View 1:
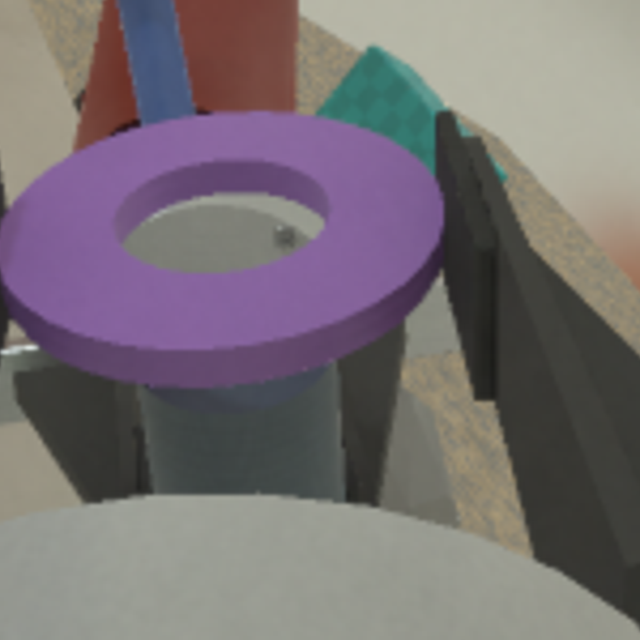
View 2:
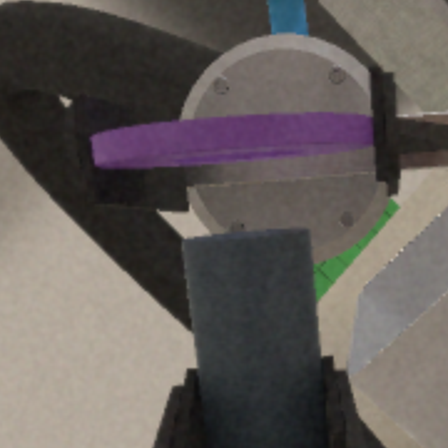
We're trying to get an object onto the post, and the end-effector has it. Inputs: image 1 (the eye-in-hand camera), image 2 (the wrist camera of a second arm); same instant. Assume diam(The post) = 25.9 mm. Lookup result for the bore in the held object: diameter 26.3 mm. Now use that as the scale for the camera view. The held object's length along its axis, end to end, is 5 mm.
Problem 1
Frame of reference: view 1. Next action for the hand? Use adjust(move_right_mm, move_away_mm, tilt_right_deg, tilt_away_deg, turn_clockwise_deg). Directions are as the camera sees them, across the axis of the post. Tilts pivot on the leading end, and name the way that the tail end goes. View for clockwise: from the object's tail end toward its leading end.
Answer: adjust(0.0, 0.0, 0, 0, 0)
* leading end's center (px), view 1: [225, 247]
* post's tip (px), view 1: [235, 347]
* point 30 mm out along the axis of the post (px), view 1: [214, 141]
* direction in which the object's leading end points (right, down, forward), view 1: [0.05, 0.90, 0.44]
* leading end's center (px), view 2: [237, 156]
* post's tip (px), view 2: [246, 234]
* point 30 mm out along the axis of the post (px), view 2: [229, 77]
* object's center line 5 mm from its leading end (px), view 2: [235, 130]
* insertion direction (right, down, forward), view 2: [0.08, 0.97, 0.23]
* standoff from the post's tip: 15.1 mm
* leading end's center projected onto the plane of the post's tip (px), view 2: [246, 234]
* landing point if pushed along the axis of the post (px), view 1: [235, 347]
